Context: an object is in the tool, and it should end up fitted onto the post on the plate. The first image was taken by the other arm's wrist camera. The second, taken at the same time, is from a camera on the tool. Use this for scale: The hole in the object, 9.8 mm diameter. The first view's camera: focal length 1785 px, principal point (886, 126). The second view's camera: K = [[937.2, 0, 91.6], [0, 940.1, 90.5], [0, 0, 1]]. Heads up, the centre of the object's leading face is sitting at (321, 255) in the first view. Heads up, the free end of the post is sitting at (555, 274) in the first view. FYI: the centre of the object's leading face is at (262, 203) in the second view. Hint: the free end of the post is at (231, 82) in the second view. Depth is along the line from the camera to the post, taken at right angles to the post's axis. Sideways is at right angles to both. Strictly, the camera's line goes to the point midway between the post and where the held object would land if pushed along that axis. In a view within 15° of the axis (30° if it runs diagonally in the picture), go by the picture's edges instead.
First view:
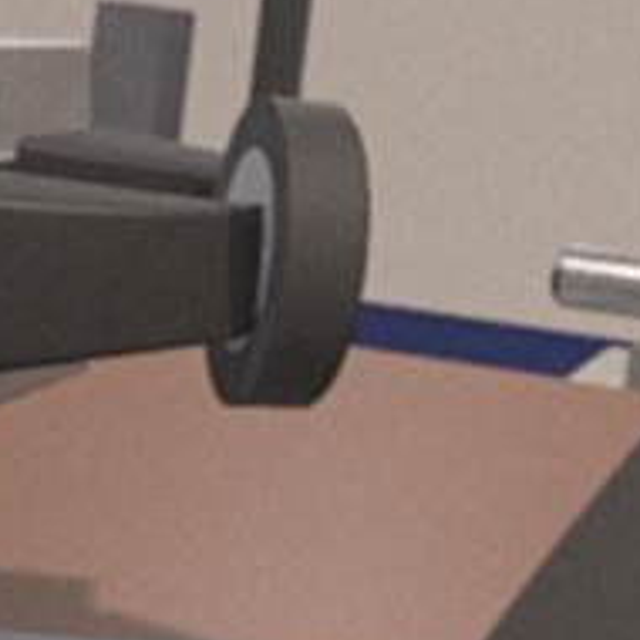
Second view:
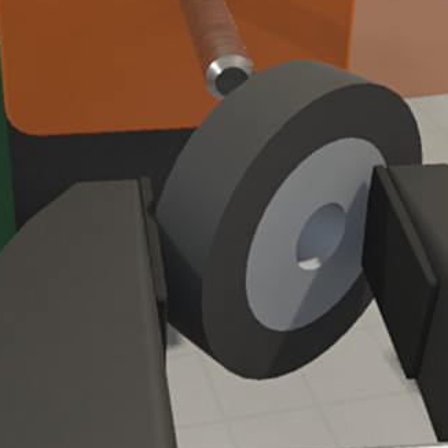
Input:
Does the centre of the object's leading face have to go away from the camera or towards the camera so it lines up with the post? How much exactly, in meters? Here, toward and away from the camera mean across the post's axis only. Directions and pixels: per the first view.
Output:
towards, 0.0017 m
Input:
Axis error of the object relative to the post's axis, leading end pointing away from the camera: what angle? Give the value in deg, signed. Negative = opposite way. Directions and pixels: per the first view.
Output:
+34.2
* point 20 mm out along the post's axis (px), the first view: (414, 254)
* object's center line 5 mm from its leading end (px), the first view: (285, 252)
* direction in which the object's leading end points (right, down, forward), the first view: [0.83, 0.12, 0.55]
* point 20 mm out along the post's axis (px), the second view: (254, 140)
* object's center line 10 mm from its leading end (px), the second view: (317, 233)
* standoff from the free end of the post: 0.0334 m
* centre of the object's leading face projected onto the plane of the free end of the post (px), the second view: (223, 94)
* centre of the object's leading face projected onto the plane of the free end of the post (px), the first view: (555, 288)
